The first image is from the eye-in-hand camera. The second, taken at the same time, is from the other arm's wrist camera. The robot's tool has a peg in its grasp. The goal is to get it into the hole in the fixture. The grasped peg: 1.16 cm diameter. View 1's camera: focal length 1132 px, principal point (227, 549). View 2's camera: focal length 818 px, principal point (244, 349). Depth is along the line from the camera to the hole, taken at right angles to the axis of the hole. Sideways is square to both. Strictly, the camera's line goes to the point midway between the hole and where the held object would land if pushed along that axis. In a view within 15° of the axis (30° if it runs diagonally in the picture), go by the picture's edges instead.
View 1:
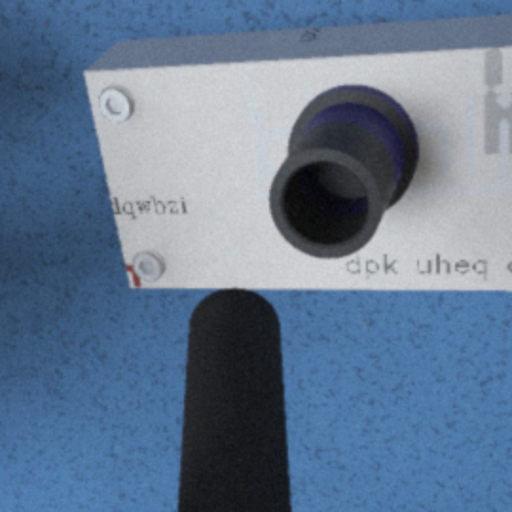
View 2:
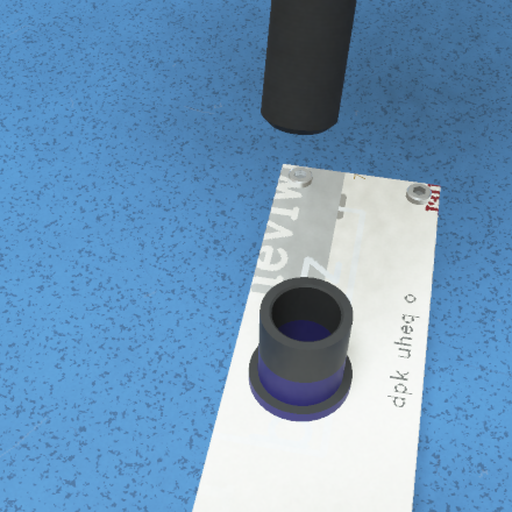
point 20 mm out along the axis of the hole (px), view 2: (313, 240)
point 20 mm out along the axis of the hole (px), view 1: (293, 263)
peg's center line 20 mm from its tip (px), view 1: (234, 412)
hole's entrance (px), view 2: (306, 312)
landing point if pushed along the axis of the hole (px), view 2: (285, 312)
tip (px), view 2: (298, 122)

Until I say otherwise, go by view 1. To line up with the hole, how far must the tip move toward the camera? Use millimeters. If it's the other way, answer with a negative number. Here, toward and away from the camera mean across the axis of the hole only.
-3
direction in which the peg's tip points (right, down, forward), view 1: [0.00, -0.65, 0.76]

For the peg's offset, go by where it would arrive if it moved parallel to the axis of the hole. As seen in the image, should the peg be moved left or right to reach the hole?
Right

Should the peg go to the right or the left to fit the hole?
It should go to the right.
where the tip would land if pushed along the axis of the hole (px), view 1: (317, 180)
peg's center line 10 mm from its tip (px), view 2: (306, 55)

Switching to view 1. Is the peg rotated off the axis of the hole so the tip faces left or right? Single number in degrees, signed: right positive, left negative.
-14

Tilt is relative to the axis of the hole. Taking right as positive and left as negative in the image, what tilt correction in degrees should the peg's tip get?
14°
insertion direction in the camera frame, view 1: [0.29, -0.64, 0.71]
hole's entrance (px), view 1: (324, 205)

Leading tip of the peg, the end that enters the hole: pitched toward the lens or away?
Away

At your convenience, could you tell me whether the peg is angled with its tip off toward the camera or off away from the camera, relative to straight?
Away
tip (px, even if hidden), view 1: (234, 324)

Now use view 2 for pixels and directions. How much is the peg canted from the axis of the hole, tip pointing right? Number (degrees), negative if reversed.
-3

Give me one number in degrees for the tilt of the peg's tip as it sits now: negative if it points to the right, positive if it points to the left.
+3°
